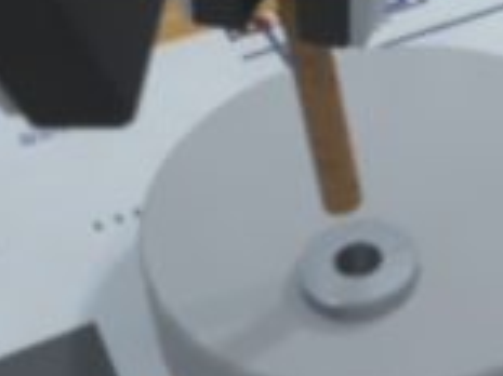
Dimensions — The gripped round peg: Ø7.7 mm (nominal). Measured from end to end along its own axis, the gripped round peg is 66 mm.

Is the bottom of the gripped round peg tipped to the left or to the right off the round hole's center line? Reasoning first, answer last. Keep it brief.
Bottom at (342,201)
30 mm back along its center line: (316,79)
If it were straight, that would be at (329,80)
The difference has a component of 13.5 px to the left
At about 5.68 px/mm, that's 13.5 / 5.68 = 2.4 mm
Its back end leans asin(2.4 / 30) = 5° that way, so its bottom points to the right
=> Right
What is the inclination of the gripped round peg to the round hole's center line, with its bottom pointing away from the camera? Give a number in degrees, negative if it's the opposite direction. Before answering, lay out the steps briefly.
If it were straight, the gripped round peg would be seen about 47° from end-on
It's seen about 49° from end-on
Its back end leans 49 - 47 = 2° further from the camera, so its bottom points nearer to the camera
=> -2
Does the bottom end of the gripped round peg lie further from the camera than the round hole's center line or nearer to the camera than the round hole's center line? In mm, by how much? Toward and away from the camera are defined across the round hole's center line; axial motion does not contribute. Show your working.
Bottom at (342,201), round hole at (357,259)
Gap along the axis ≈ 13.9 mm
Pushed straight in, it lands at (347,253)
Its miss has a component of 8.0 px further from the camera
Scale that way ≈ 3.65 px/mm
Offset = 8.0 / 3.65 = 2.2 mm
=> Further, 2.2 mm
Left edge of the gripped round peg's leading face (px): (322,205)
